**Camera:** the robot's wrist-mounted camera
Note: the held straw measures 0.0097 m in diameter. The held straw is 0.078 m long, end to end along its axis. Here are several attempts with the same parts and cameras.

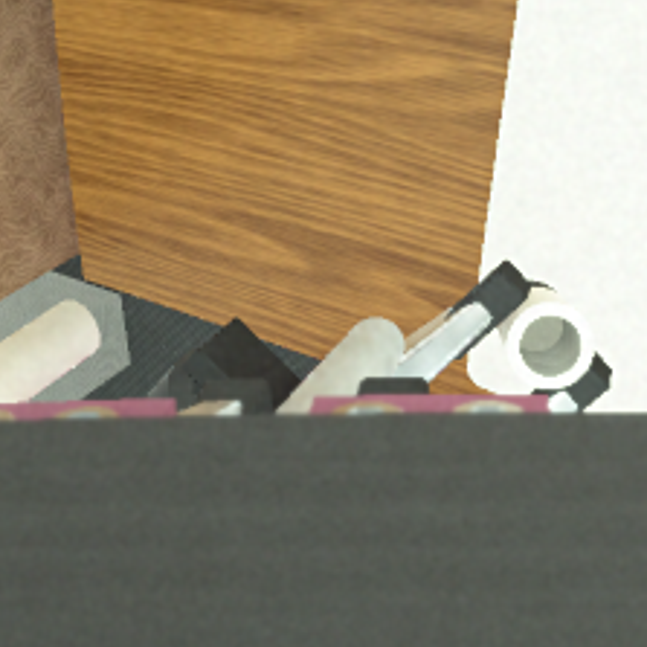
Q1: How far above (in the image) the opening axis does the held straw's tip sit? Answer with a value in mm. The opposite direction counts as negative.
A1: 1.9
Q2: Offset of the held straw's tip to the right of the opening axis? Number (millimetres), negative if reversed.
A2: -30.3
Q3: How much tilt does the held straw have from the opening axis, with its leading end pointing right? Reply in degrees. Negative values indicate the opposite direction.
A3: 2.1
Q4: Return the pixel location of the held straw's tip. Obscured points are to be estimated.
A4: (375, 345)

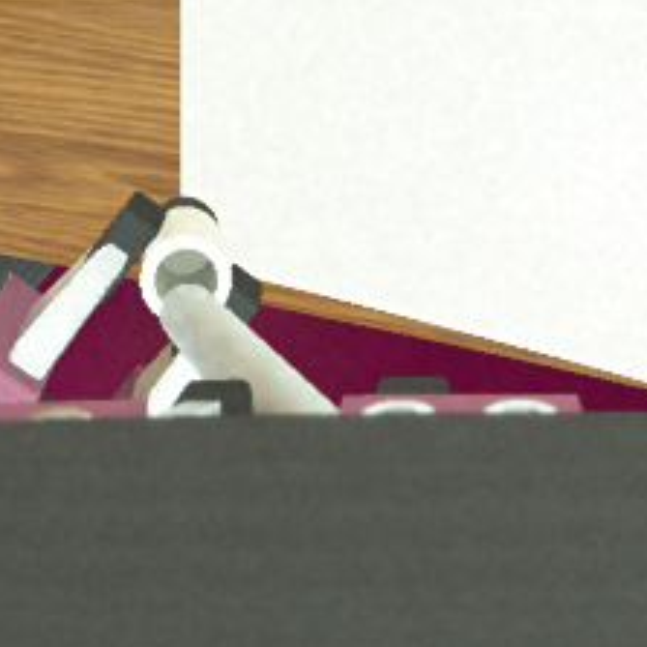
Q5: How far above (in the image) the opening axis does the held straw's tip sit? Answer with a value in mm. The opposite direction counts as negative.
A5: -3.8
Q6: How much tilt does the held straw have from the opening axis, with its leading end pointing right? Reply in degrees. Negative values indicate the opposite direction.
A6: -9.9
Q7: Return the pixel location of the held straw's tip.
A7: (188, 312)

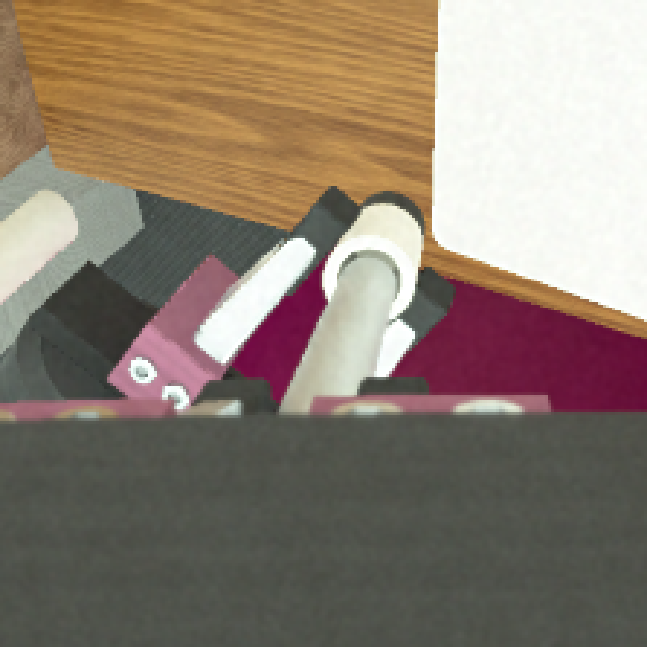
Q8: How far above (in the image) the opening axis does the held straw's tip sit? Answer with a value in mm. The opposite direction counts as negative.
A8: -0.1
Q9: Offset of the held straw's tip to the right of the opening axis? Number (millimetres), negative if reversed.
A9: 0.0
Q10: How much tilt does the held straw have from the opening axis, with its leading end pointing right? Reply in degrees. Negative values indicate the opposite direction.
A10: 0.0
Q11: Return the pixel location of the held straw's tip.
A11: (367, 285)

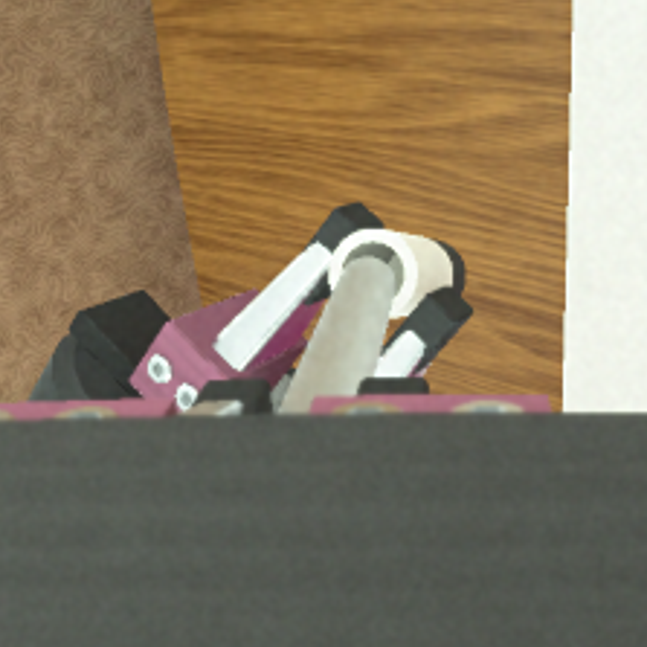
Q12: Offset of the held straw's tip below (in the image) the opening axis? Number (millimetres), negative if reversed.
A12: 1.8
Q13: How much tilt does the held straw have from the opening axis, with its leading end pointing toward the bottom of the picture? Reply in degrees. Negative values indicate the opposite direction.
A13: -14.1
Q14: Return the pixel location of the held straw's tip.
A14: (367, 284)

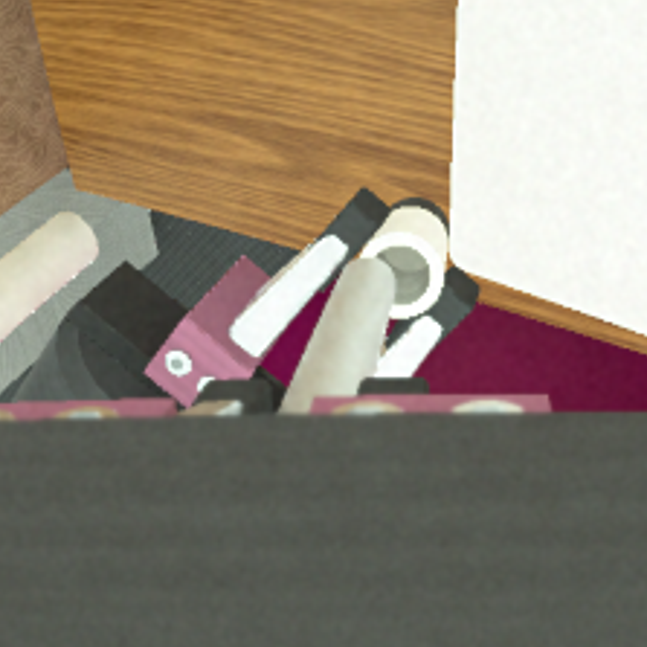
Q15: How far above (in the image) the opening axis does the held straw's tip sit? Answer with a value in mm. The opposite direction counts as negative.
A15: 1.1
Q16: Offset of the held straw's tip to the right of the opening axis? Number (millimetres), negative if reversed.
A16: -4.5
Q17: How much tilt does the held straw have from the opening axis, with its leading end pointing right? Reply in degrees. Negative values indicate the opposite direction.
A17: -0.6
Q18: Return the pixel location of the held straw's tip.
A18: (367, 284)

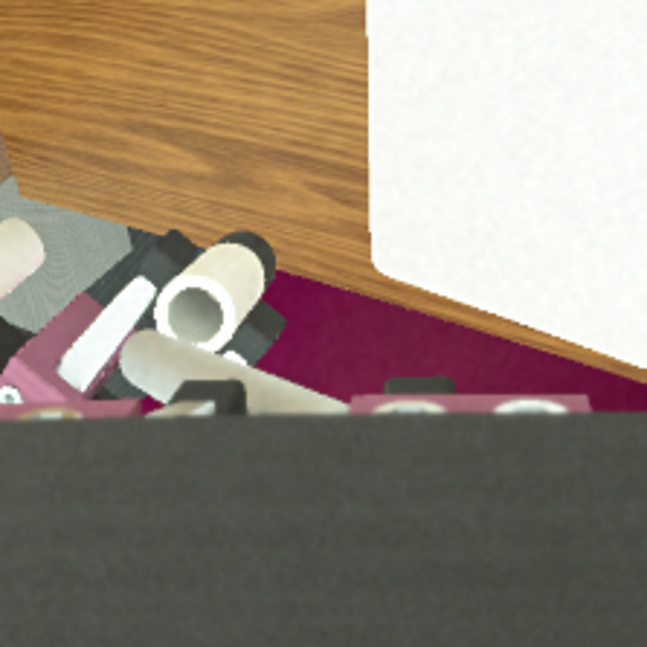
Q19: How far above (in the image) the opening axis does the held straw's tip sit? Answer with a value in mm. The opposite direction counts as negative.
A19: 0.0
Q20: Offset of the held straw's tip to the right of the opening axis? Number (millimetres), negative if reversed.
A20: -1.6
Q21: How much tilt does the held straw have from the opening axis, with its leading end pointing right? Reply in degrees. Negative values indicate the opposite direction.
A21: -31.4
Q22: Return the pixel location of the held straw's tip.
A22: (147, 358)

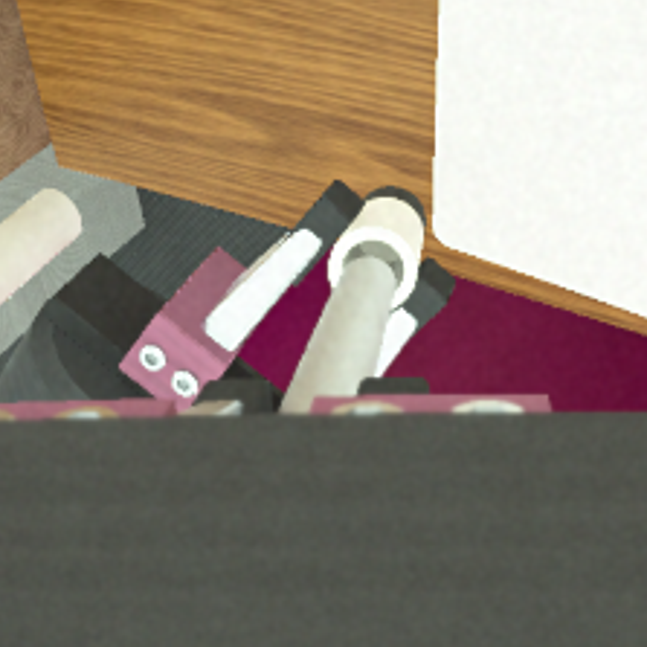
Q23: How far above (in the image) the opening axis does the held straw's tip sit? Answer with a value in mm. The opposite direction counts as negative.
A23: 0.0
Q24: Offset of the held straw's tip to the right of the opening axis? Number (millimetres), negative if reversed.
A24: 0.0
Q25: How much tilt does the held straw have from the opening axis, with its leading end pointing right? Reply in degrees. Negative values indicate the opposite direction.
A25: 0.0
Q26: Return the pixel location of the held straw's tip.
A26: (367, 284)
